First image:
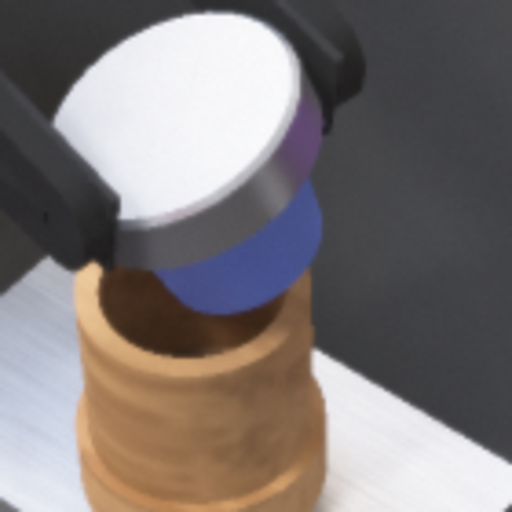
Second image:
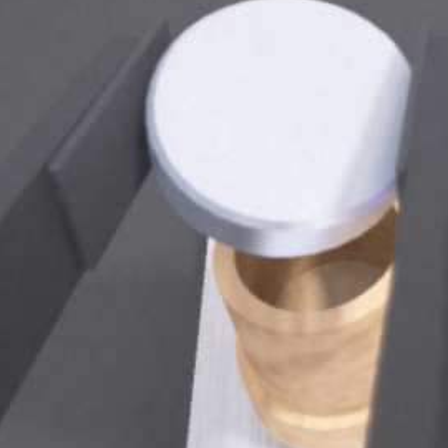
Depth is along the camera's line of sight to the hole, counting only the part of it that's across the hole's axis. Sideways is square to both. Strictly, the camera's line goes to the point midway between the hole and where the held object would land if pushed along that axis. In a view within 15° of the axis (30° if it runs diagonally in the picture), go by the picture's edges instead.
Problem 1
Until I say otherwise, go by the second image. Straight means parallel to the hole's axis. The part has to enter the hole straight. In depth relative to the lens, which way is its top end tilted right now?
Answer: Toward the lens
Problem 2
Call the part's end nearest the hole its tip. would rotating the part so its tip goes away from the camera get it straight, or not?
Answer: no
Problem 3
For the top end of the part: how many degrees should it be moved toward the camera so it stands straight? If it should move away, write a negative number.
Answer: -17°
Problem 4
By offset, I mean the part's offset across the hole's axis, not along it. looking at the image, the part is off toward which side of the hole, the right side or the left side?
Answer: the left side
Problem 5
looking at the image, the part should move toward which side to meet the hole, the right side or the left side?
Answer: the right side
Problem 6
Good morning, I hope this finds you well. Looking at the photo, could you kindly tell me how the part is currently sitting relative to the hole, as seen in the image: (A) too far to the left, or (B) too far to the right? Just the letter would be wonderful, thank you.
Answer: A
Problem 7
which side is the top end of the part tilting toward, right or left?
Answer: right
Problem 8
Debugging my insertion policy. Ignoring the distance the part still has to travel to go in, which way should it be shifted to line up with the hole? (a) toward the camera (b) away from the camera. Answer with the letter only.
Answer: a
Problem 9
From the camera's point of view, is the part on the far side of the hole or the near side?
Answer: The far side
